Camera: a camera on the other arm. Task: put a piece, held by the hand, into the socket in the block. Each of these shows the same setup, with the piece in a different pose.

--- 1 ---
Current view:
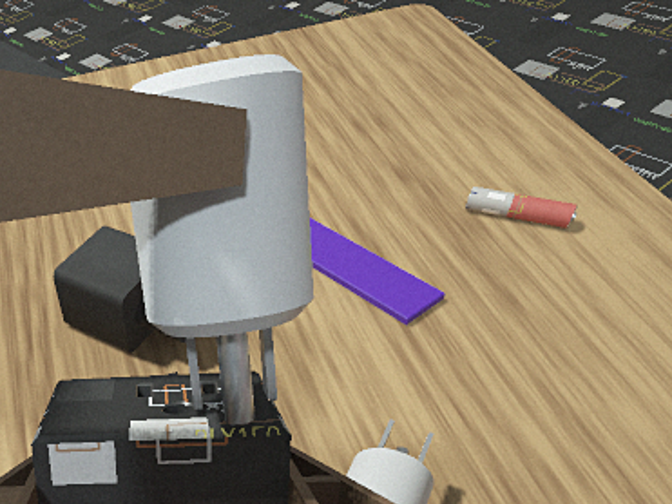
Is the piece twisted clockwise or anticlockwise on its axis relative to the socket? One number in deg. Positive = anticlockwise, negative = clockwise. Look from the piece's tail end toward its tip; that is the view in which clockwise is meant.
-2
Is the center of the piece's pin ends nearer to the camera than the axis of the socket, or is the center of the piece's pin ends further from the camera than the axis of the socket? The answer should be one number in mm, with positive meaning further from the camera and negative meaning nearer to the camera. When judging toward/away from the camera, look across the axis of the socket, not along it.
-11.3
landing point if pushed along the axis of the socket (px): (236, 418)

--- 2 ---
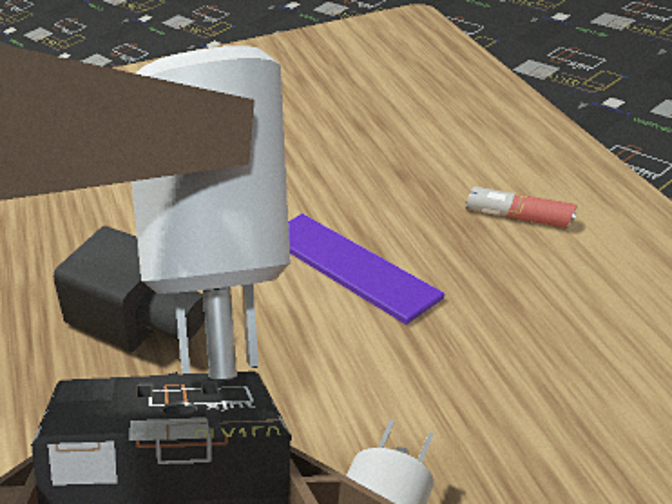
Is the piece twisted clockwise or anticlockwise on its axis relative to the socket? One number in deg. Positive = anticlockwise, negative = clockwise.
-1
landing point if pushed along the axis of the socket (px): (221, 395)
